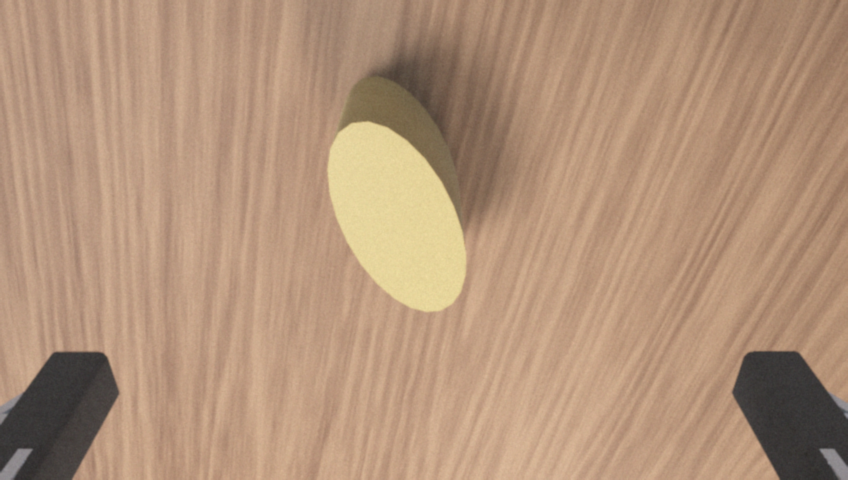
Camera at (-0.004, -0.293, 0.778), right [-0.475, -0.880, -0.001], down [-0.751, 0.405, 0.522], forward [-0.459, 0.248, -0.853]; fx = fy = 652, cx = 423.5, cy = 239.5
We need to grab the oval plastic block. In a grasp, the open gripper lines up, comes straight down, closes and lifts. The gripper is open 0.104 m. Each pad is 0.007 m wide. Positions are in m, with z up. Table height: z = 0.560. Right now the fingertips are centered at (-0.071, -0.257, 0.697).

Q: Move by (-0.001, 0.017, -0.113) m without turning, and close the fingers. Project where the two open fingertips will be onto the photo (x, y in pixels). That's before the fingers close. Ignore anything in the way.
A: (217, 151) and (540, 150)

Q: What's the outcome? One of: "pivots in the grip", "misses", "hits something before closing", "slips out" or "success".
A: success

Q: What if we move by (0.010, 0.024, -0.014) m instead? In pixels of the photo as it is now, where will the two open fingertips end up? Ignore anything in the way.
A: (11, 329) and (566, 328)
